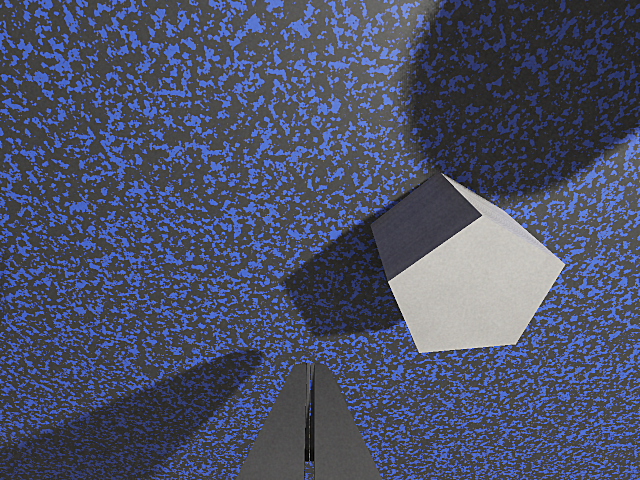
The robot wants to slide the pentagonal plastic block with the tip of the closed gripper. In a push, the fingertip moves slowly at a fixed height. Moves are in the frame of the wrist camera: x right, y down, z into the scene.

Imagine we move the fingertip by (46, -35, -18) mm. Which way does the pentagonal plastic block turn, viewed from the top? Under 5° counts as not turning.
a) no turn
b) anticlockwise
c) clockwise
a
